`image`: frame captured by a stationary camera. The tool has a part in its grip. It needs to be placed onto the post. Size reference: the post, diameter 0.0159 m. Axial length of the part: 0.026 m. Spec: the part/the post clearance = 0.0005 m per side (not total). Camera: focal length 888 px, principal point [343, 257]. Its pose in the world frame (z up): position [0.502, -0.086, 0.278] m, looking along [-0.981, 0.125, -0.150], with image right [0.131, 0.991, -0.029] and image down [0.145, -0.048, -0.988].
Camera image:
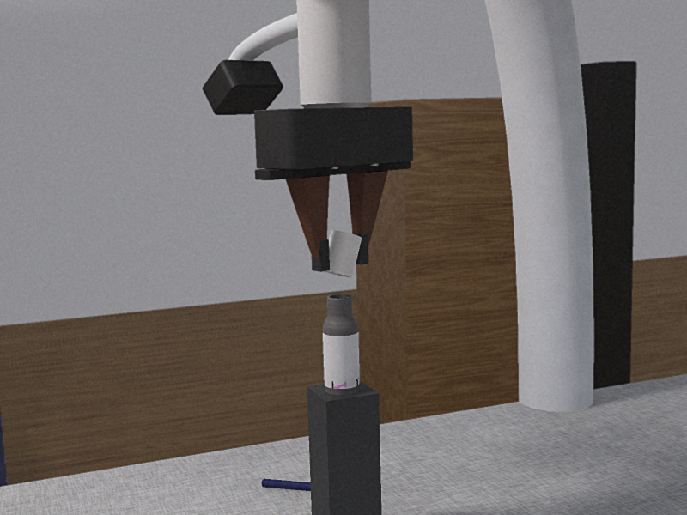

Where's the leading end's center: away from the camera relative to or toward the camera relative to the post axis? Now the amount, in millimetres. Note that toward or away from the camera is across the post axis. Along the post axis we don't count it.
Can't tell exactly from this view: probably between 14 mm toward and 0 mm. A closer look or another angle would help.

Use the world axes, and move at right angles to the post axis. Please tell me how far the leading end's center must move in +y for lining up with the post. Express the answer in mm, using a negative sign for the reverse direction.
+2

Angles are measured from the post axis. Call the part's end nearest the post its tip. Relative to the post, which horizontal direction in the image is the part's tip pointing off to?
Left

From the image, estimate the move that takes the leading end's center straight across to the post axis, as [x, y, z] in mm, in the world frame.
[-3.7, 1.7, 0.0]

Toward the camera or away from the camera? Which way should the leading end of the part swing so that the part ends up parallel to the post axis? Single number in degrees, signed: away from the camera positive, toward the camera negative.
+14

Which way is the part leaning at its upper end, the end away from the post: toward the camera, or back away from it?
Back away from it

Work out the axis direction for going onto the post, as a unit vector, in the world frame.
[0.00, 0.00, -1.00]
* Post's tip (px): [339, 296]
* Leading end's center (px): [336, 274]
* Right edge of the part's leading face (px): [352, 277]
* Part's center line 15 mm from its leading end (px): [342, 251]
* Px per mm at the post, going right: 1.6
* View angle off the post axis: 79°
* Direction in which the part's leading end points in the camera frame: [-0.23, 0.97, -0.08]
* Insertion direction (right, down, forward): [0.03, 0.99, 0.15]
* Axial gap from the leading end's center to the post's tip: 15 mm
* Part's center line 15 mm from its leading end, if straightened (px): [336, 250]
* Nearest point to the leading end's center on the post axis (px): [338, 273]
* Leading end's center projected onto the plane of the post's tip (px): [337, 297]
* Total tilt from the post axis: 20°
